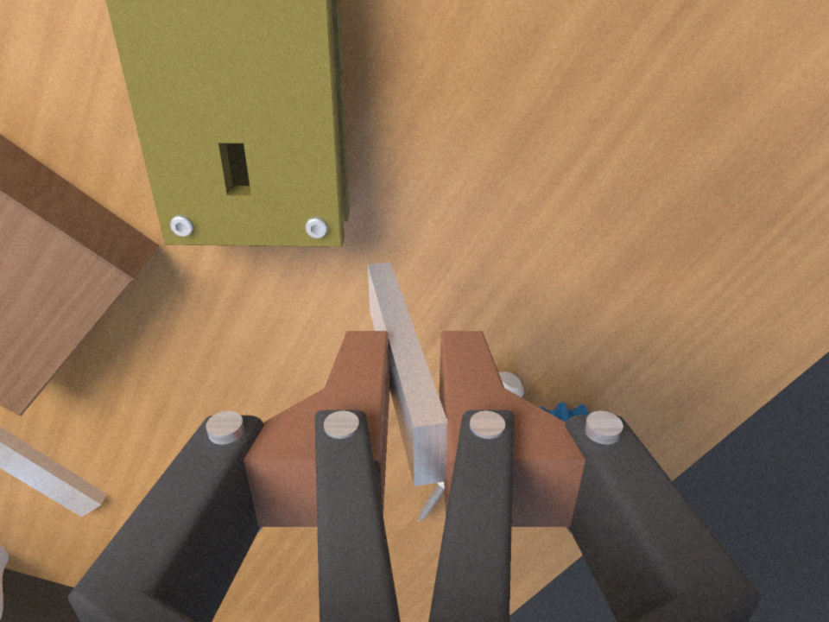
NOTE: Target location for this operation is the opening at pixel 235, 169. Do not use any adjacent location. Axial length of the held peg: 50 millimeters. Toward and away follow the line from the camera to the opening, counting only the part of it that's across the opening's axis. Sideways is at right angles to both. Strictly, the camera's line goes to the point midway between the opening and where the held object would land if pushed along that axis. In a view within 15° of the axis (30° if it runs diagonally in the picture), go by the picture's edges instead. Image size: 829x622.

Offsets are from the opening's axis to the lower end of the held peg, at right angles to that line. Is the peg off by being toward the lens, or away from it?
Away from the lens, 5.6 mm.
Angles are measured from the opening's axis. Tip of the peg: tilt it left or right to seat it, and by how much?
Right by 9°
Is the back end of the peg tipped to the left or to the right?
right
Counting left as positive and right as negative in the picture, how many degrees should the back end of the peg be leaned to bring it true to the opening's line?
9°
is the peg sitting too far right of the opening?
yes
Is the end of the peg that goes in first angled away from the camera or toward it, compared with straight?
away
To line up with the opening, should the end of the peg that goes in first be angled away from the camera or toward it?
toward
